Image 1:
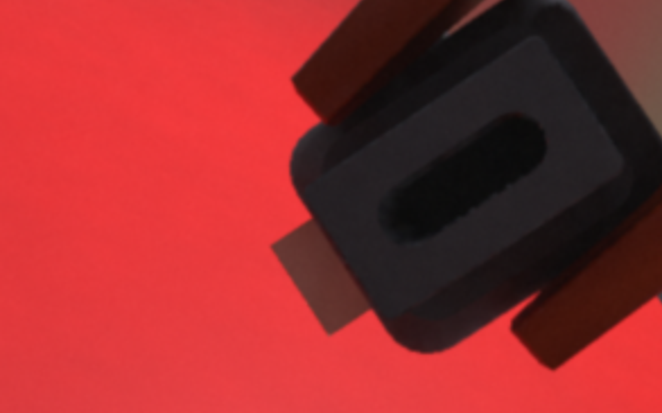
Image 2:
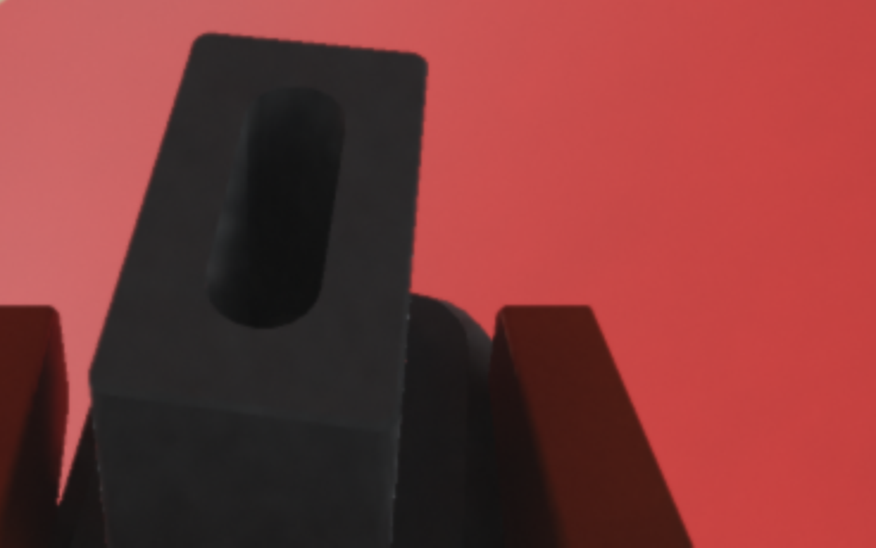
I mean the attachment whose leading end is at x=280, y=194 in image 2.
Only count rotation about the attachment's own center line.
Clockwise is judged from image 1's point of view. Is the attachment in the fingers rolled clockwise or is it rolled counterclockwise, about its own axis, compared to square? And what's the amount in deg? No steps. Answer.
clockwise, 9°
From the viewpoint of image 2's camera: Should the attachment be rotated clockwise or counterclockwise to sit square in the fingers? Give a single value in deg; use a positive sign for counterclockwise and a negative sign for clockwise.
+9
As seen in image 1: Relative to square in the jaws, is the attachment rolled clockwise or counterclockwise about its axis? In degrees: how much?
clockwise, 9°
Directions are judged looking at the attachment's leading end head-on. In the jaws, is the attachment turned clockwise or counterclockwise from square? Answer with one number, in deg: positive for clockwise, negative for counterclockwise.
+9
